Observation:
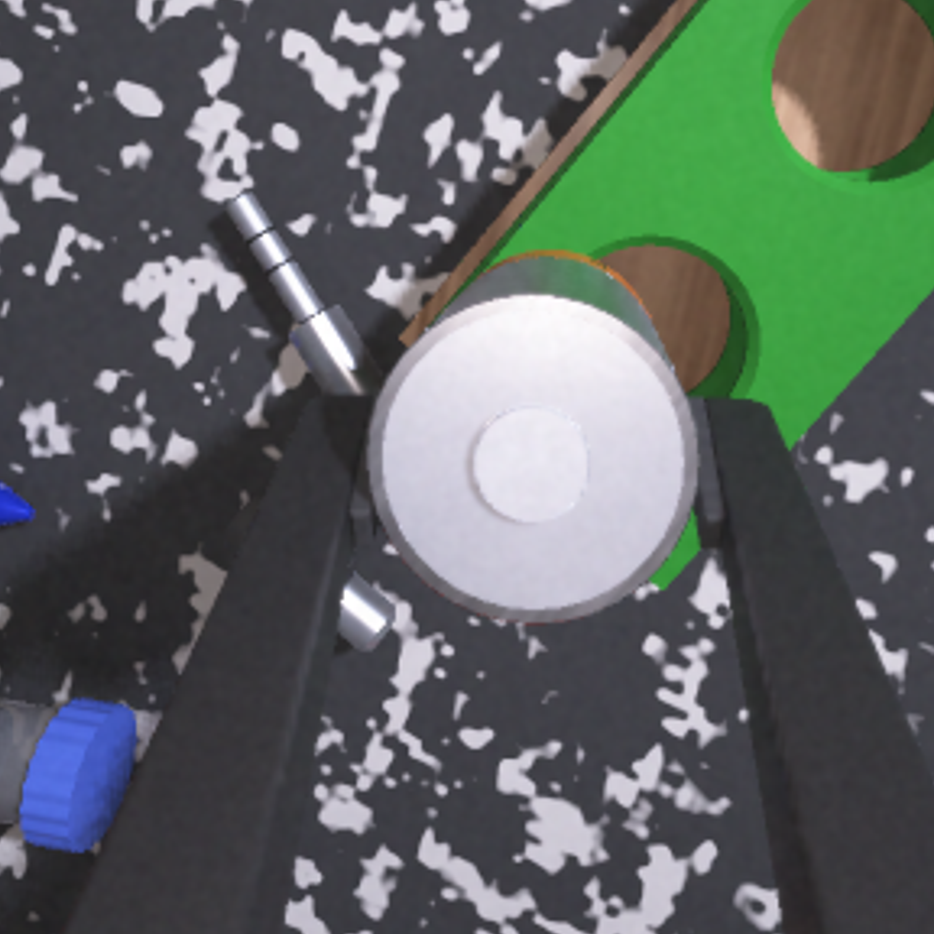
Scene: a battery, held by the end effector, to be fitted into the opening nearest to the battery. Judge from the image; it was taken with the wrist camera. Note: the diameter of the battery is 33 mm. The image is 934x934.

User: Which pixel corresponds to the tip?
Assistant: x=549, y=355

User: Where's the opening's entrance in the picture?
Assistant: x=649, y=345

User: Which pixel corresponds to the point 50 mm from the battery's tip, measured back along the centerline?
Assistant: x=536, y=434

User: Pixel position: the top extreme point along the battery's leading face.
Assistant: x=550, y=249

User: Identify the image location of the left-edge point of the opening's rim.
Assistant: x=549, y=345

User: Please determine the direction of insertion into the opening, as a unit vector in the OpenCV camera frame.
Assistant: [0.01, -0.15, 0.99]

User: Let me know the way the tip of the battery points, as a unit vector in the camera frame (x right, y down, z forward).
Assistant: [0.04, -0.04, 1.00]

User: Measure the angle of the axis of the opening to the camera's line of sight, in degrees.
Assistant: 16°

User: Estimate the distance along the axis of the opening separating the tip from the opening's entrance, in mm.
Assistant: 20.5 mm

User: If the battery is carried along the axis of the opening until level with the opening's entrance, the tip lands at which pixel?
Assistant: x=548, y=323

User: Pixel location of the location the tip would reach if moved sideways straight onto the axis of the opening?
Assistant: x=662, y=380

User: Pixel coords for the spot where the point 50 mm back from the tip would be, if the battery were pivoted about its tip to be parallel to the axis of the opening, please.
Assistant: x=553, y=480

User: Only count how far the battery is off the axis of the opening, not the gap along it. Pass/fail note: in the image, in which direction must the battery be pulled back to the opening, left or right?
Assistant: Right

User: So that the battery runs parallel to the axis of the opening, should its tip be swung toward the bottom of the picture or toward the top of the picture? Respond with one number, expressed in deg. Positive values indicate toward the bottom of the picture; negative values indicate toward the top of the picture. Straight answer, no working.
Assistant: -6

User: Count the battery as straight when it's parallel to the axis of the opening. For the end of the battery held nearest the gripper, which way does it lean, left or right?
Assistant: left

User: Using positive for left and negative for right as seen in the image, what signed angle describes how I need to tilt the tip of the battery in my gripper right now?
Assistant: 2°

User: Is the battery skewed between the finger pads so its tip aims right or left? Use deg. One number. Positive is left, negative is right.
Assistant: -2

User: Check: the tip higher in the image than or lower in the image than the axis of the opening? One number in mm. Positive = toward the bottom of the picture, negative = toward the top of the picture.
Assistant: -3.9

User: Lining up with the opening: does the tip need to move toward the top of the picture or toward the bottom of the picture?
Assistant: down
